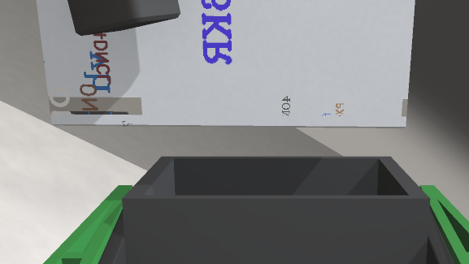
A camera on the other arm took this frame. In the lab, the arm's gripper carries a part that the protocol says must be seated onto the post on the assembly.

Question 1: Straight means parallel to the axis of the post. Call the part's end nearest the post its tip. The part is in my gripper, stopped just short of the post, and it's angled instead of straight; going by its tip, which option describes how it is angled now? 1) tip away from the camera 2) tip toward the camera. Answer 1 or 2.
1
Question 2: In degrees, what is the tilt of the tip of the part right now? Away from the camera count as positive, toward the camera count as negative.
+6°
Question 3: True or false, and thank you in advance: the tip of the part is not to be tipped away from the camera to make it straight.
True
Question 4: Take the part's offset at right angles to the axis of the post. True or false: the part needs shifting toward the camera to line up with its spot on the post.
True
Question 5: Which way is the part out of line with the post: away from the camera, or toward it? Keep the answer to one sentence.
It is out of line away from the camera.
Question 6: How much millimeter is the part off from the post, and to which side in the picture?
6.6 mm to the left
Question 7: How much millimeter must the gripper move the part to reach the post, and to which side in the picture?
6.6 mm to the right
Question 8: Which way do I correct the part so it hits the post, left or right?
right
